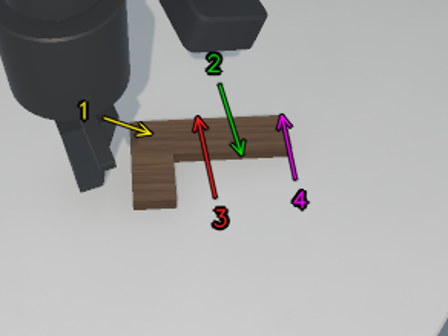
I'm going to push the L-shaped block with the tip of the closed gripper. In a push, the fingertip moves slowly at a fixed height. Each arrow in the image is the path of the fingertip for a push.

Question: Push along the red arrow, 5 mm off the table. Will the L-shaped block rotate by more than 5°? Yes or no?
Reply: Yes
